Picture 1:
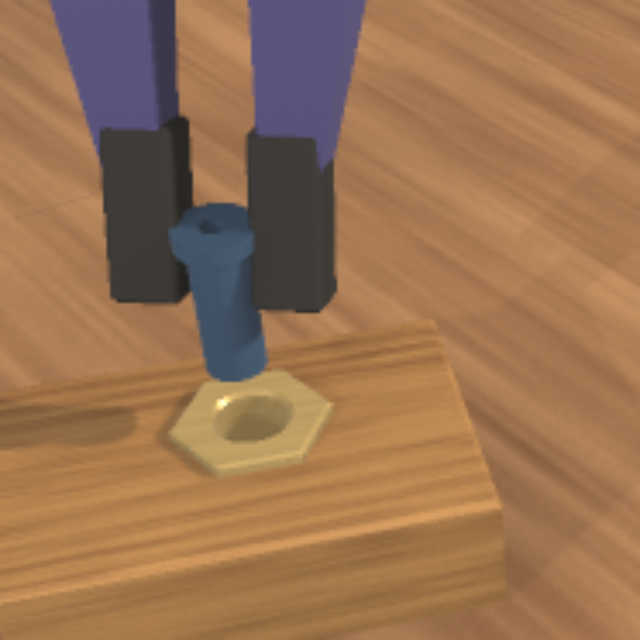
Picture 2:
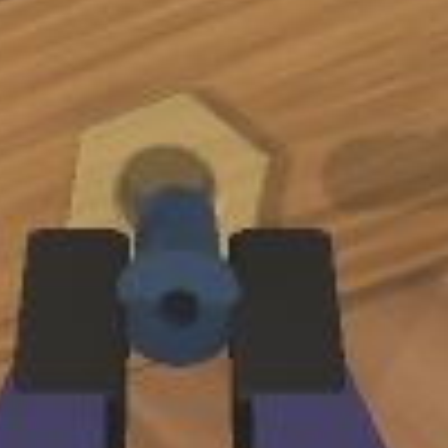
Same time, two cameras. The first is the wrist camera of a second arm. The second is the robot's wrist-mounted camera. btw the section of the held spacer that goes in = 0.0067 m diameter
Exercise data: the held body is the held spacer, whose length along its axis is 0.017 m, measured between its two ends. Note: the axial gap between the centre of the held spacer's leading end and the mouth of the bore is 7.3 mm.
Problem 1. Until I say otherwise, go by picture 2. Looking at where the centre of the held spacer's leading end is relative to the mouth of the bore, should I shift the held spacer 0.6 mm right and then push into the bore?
Not yet. That move goes the wrong way. Shift the held spacer 0.6 mm left. Then slide it straight in.
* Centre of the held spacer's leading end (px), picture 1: (236, 363)
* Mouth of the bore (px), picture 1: (251, 415)
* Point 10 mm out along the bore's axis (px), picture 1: (239, 342)
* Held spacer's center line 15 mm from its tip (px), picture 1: (217, 246)
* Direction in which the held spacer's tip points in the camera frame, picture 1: [0.03, 0.78, 0.63]
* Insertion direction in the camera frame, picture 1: [0.03, 0.78, 0.63]
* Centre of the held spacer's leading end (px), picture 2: (176, 225)
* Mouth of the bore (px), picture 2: (167, 196)
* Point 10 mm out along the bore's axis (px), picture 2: (168, 237)
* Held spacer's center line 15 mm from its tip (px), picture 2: (178, 295)
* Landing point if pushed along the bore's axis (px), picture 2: (174, 196)
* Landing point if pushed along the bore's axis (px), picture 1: (245, 415)

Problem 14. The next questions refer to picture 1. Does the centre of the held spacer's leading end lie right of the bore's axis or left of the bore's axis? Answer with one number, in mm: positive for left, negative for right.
0.6
